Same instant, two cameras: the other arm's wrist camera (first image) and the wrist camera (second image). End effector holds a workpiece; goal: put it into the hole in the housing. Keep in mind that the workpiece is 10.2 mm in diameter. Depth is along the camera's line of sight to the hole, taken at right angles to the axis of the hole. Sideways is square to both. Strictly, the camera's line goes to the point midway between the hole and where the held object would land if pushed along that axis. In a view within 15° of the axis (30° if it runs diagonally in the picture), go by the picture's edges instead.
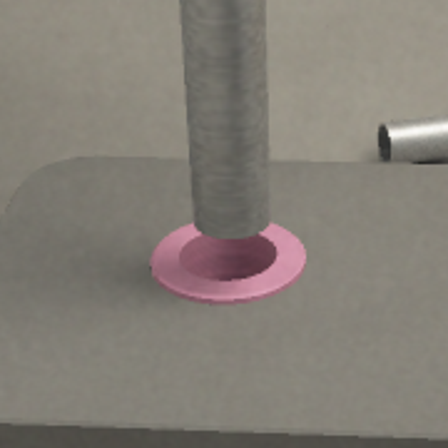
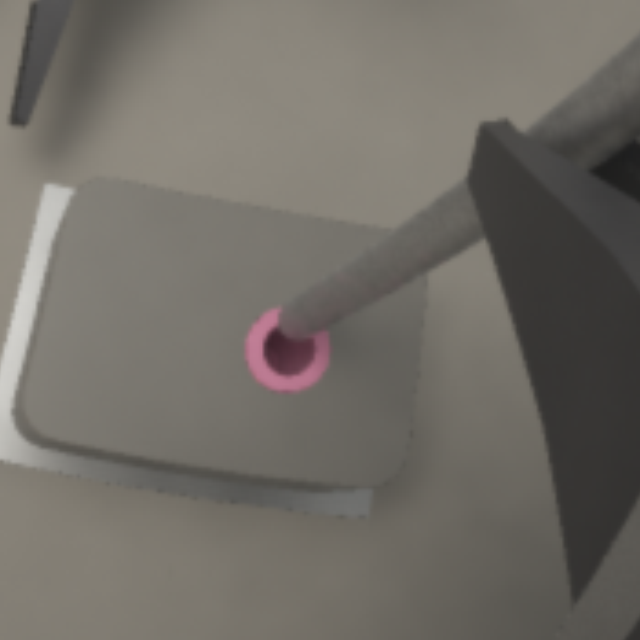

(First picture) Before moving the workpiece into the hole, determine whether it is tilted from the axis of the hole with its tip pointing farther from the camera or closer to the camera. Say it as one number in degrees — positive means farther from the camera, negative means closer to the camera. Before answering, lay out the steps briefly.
If it were straight, the workpiece would be seen about 60° from end-on
It's seen about 60° from end-on
Its rear end leans 60 - 60 = 0°
So: 0
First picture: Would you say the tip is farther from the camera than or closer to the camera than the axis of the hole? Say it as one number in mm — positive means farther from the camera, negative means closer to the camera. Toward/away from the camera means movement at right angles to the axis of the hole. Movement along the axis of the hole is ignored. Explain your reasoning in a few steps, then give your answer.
The first picture: tip at (232, 219), hole at (228, 254)
The second picture: tip at (298, 319), hole at (289, 349)
Let g be the gap along the axis, d the offset away from the first picture's camera, and s the offset to the right in the first picture
s ≈ 0.7 mm
In the first picture it looks 4.5 mm out along the axis: 0.85 g + 0.52 d = 4.5
In the second picture it looks -5.5 mm across the axis (down is positive): 0.9 d - 0.44 s = -5.5
Solving: g = 8.8 mm, d = -5.8 mm
So: -5.8
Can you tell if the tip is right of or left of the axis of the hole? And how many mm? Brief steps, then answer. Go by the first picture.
Tip at (232, 219), hole at (228, 254)
Gap along the axis ≈ 8.8 mm
Pushed straight in, it lands at (234, 276)
Its miss has a component of 5.4 px right
Scale that way ≈ 7.35 px/mm
Offset = 5.4 / 7.35 = 0.7 mm
So: right, 0.7 mm
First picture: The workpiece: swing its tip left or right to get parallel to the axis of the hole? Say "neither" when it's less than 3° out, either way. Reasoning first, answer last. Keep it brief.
Tip at (232, 219)
20 mm back along its center line: (226, 77)
If it were straight, that would be at (226, 77)
The difference has a component of 0.0 px right
At about 8.21 px/mm, that's 0.0 / 8.21 = 0.0 mm
Its rear end leans asin(0.0 / 20) = 0° that way
So: neither
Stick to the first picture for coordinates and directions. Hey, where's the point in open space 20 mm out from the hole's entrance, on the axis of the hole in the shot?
(222, 123)
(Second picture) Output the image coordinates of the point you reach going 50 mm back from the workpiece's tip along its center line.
(380, 270)
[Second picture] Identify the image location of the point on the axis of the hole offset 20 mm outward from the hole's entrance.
(317, 335)
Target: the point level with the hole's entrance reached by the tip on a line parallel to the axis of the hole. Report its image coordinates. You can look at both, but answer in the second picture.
(286, 326)
